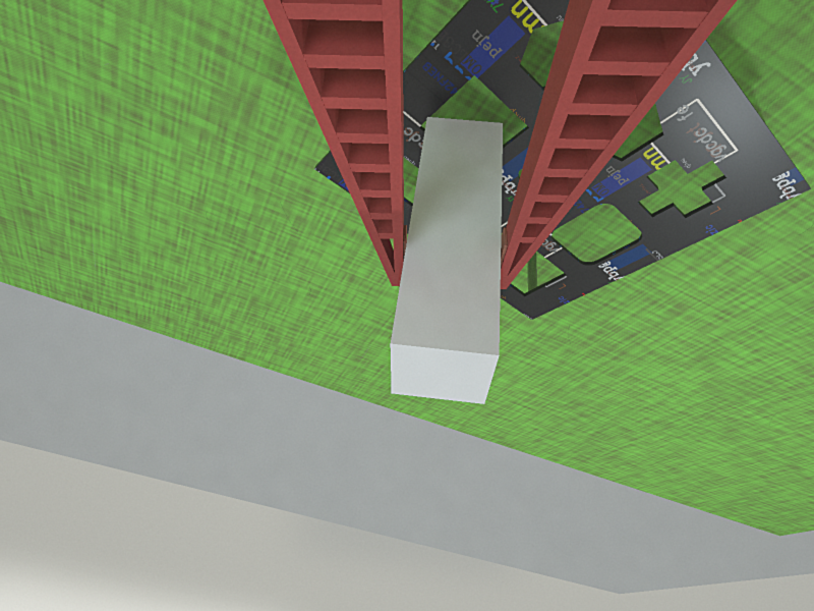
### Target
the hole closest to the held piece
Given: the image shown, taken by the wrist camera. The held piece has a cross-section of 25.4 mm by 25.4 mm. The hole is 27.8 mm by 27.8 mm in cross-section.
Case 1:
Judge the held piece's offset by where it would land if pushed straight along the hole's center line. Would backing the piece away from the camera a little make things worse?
Yes
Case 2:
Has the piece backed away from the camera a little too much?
Yes
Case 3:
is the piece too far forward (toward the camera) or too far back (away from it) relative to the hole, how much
too far back, 4 mm
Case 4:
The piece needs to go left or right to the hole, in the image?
Right
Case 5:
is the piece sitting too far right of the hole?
no
